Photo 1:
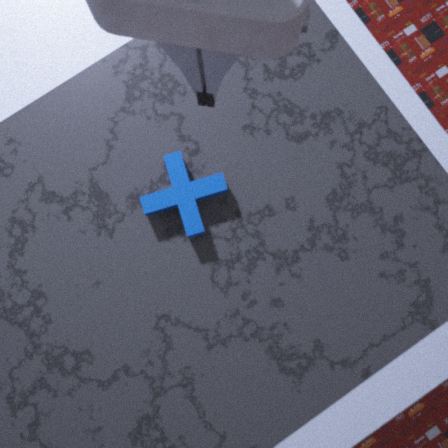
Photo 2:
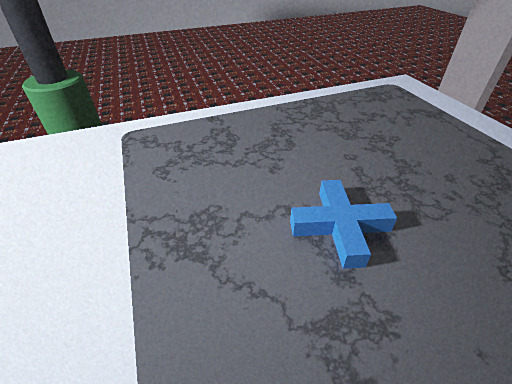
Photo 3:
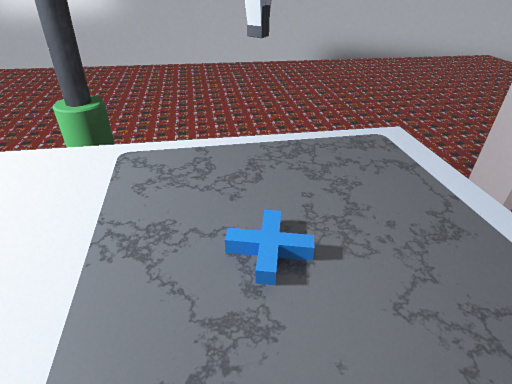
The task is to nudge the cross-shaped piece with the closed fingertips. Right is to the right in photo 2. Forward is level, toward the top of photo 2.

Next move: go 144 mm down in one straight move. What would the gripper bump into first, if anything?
Nothing
